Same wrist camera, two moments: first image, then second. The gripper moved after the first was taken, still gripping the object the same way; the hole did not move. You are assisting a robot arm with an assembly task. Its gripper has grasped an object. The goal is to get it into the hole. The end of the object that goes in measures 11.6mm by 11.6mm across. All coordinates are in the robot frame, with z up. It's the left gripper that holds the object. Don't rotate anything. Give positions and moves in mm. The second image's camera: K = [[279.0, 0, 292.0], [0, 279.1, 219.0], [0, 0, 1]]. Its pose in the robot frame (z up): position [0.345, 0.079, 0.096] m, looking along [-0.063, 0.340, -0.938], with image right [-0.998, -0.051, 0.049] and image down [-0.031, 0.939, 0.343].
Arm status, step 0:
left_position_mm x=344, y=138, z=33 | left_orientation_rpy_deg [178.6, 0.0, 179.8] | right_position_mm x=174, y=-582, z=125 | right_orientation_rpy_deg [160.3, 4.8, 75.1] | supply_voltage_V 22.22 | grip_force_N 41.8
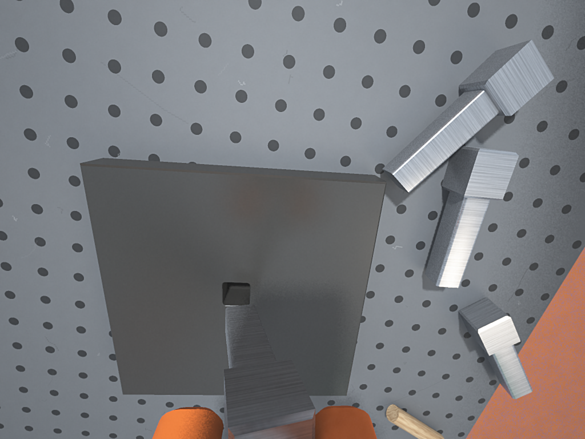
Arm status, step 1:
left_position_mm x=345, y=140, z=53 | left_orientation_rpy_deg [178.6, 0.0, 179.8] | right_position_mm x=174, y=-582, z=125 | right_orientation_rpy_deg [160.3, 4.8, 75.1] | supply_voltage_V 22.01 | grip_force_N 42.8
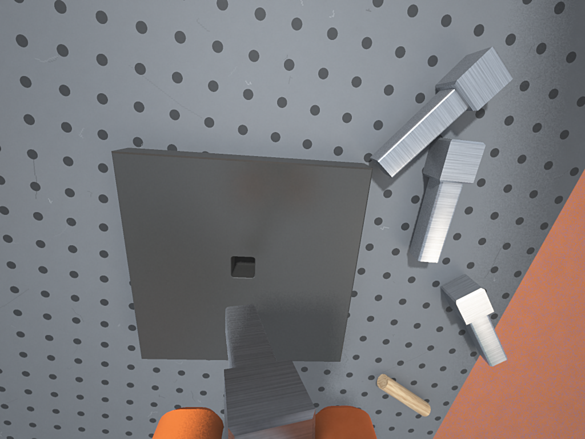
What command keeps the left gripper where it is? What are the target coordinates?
x=345, y=140, z=53
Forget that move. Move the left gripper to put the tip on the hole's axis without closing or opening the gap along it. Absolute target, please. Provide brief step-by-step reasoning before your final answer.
Now at x=345, y=140, z=53
Move by x=3, y=-4, z=0
x: 345 + 3 = 348
y: 140 - 4 = 136
z: 53 + 0 = 53
Answer: x=348, y=136, z=53
